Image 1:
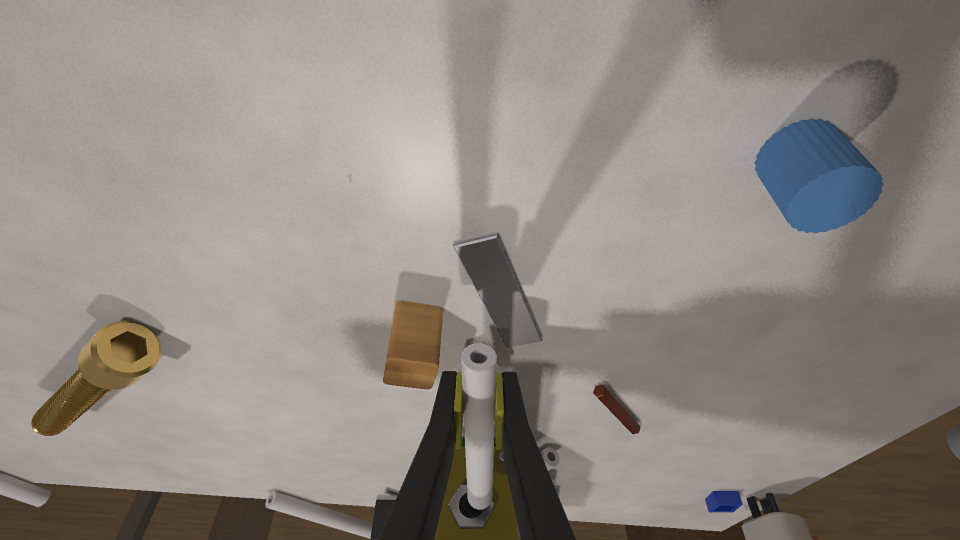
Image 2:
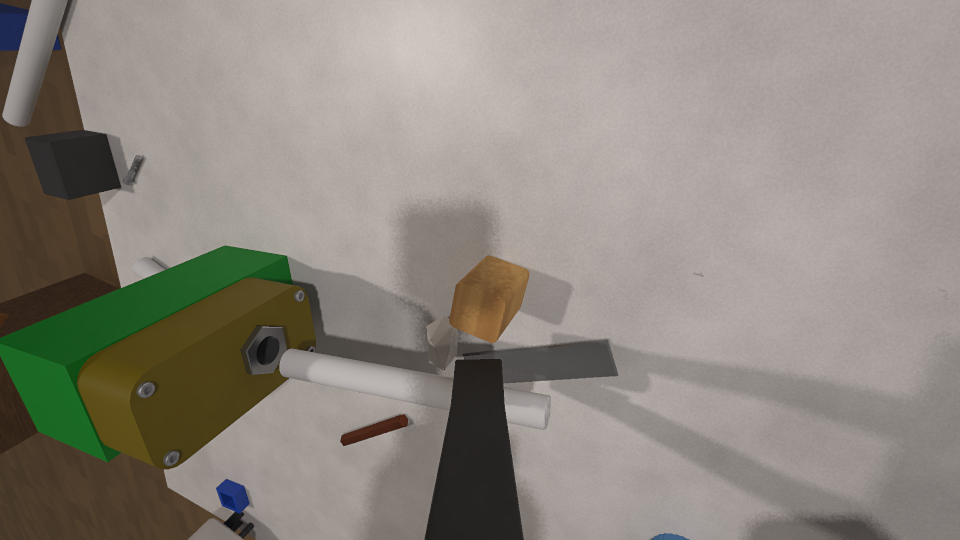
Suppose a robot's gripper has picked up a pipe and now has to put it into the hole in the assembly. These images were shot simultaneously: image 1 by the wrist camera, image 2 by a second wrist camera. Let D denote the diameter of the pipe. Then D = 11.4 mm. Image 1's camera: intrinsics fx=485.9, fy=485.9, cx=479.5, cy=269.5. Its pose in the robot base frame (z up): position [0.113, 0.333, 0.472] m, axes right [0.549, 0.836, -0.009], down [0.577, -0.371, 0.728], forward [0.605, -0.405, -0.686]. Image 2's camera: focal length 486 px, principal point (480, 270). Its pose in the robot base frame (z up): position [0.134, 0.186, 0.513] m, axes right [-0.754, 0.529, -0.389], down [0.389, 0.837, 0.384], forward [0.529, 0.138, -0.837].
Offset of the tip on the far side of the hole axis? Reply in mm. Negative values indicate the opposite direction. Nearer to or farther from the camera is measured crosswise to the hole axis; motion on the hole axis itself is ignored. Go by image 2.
3

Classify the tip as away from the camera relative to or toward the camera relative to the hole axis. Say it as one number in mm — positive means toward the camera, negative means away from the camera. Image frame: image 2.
-3

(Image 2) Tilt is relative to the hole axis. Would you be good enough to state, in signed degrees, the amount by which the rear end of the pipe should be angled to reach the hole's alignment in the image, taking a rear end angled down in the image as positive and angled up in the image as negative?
+3°

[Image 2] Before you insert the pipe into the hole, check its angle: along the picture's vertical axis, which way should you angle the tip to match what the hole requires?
Up

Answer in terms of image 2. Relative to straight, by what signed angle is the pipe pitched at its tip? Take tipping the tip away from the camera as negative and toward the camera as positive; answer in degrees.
+3°

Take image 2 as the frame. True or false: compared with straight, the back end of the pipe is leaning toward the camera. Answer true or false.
false
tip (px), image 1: (479, 496)
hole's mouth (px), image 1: (471, 504)
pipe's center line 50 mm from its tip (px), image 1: (479, 442)
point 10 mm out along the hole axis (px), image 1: (471, 497)
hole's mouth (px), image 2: (268, 350)
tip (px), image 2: (289, 362)
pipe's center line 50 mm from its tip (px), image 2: (401, 384)
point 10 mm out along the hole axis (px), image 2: (287, 355)
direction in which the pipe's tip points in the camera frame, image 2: [-0.95, -0.10, 0.30]
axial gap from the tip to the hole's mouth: 9 mm
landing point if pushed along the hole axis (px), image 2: (271, 357)
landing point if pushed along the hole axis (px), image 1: (479, 503)

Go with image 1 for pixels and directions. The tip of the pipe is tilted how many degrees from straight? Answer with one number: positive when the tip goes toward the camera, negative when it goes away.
+4°

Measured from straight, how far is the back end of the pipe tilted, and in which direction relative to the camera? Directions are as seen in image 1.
4°, away from the camera
